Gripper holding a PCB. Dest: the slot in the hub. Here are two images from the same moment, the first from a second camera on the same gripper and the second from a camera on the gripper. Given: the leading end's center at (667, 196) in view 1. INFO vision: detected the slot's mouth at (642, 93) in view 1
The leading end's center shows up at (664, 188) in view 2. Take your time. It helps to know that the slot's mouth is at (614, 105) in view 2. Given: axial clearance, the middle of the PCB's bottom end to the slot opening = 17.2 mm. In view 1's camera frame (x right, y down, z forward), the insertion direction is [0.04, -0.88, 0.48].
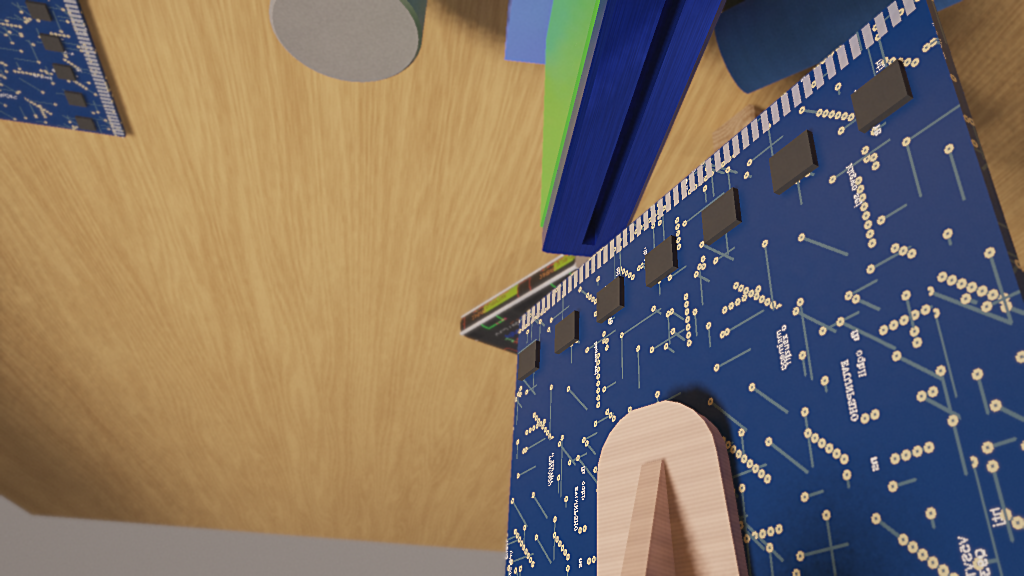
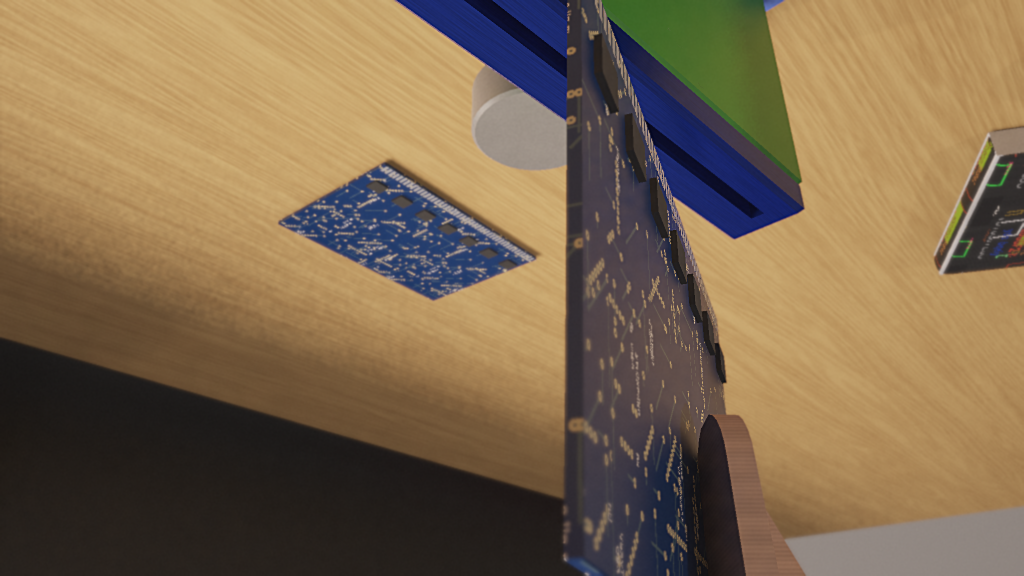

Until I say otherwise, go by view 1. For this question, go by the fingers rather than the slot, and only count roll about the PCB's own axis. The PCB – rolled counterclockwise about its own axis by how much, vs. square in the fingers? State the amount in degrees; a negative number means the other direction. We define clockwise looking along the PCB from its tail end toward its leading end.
21.3
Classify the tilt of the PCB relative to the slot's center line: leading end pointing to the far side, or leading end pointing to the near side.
Far side
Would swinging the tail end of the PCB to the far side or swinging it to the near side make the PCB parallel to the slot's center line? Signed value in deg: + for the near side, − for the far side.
-3.3
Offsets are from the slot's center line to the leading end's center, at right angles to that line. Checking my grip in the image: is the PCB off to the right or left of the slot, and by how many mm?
Right, 3.2 mm
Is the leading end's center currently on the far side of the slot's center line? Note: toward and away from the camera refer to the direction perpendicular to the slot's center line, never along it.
Yes
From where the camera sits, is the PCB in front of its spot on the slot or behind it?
behind
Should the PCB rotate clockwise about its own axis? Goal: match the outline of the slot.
No
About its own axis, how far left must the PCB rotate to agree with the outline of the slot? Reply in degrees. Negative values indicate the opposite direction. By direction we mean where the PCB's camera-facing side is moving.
22.6
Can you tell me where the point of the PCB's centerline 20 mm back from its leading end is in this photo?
(673, 300)
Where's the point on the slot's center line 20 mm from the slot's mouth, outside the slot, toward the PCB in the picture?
(646, 189)
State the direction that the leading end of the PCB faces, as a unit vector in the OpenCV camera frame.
[0.05, -0.85, 0.53]
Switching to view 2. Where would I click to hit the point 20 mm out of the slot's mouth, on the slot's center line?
(622, 202)
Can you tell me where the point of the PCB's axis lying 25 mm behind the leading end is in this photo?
(673, 325)
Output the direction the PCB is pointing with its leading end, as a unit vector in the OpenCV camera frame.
[0.04, -0.87, 0.49]
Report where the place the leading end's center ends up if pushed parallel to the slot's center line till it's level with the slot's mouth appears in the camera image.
(654, 106)
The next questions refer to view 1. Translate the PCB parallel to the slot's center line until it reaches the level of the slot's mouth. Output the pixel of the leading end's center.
(662, 115)
